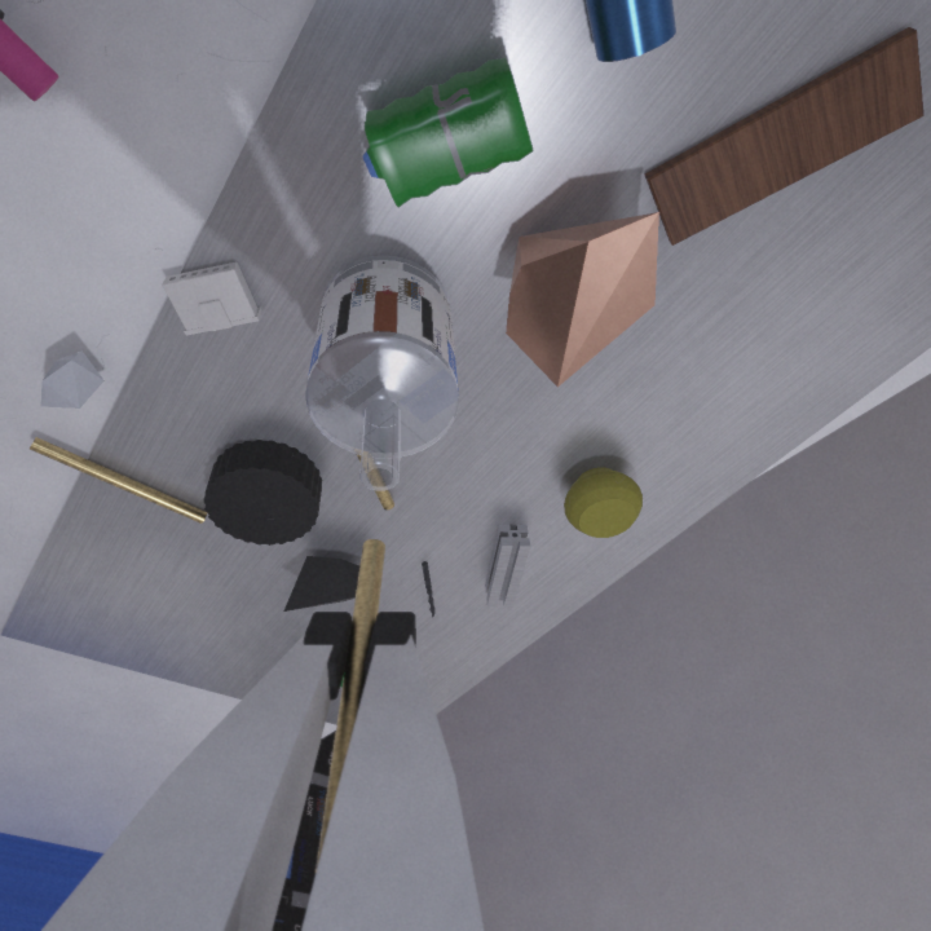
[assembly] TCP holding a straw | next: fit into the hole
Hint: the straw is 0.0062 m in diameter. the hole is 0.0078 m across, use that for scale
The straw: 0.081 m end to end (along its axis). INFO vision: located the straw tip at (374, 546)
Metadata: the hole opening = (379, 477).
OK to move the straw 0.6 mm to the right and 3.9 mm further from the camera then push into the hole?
Not yet. That move goes the wrong way. Tilt the straw's tail end 4 deg to the right, pivoting on its leading end. Move the straw 0.6 mm to the right and 3.9 mm nearer to the camera. Then slide it straight in.

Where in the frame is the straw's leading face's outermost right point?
(385, 547)

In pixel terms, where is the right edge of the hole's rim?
(392, 478)

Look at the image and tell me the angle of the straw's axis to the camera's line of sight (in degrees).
50

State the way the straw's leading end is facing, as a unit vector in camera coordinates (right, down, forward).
[0.00, -0.68, 0.74]

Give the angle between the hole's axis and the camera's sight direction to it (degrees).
44

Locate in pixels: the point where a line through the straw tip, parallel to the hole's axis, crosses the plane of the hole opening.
(377, 487)
